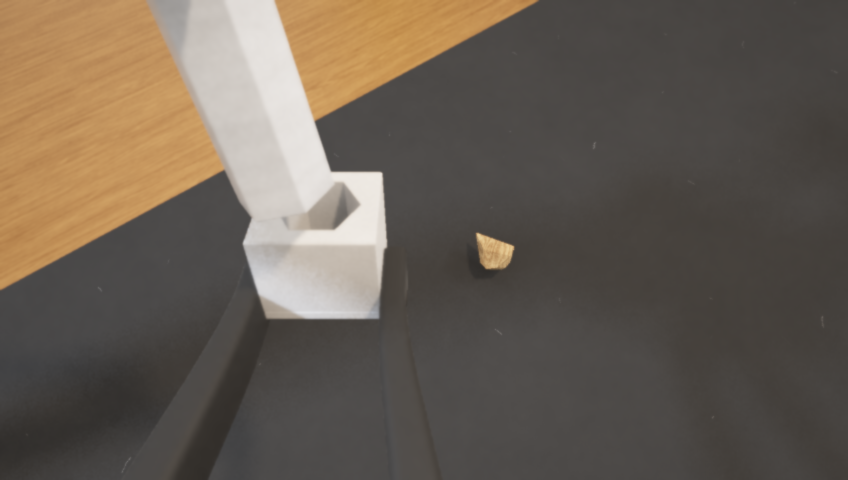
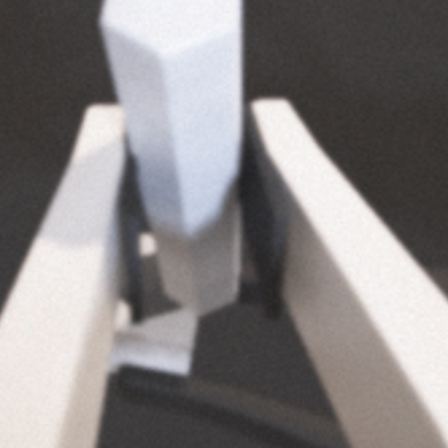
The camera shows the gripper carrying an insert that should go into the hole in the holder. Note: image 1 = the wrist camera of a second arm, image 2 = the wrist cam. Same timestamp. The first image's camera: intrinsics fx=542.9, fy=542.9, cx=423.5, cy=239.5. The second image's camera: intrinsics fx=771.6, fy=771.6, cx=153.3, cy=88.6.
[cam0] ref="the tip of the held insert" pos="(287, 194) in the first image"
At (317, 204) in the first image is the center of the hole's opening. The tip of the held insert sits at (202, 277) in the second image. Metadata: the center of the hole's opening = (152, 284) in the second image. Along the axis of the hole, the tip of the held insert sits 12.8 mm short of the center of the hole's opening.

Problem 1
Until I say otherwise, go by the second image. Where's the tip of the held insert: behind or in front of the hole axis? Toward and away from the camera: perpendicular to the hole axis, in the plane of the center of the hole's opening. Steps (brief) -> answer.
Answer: The second image: leading end at (202, 277), hole at (152, 284)
The first image: leading end at (287, 194), hole at (317, 204)
Let g be the gap along the axis, d the offset away from the second image's camera, and s the offset to the right in the second image
s ≈ 12.2 mm
In the second image it looks 2.6 mm out along the axis: 0.47 g + 0.88 d - 0.06 s = 2.6
In the first image it looks 2.8 mm out along the axis: 0.78 g - 0.12 d - 0.62 s = 2.8
Solving: g = 12.8 mm, d = -3.1 mm
Answer: in front
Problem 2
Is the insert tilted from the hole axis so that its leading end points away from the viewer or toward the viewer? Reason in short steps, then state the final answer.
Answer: If it were straight, the insert would be seen about 29° from end-on
It's seen about 20° from end-on
Its tail end leans 29 - 20 = 9° toward the viewer, so its leading end points away from the viewer
Answer: away
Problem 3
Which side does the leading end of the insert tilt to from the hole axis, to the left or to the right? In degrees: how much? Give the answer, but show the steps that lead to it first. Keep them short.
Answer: Leading end at (202, 277)
50 mm back along its center line: (192, 185)
If it were straight, that would be at (225, 149)
The difference has a component of 29.0 px to the left
At about 5.32 px/mm, that's 29.0 / 5.32 = 5.5 mm
Its tail end leans asin(5.5 / 50) = 6° that way, so its leading end points to the right
Answer: 6 deg right
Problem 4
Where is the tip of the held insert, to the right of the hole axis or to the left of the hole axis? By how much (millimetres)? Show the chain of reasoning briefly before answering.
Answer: Leading end at (202, 277), hole at (152, 284)
Gap along the axis ≈ 12.8 mm
Pushed straight in, it lands at (198, 302)
Its miss has a component of 48.0 px to the right
Scale that way ≈ 3.95 px/mm
Offset = 48.0 / 3.95 = 12.2 mm
Answer: 12.2 mm right
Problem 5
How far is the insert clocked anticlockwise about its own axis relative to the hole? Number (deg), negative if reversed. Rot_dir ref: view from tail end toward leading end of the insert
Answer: +4
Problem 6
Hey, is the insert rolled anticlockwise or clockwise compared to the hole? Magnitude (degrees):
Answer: 4 deg anticlockwise
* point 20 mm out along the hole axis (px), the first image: (304, 129)
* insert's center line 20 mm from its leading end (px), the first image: (249, 100)
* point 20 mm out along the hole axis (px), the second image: (155, 243)
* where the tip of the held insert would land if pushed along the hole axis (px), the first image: (297, 241)
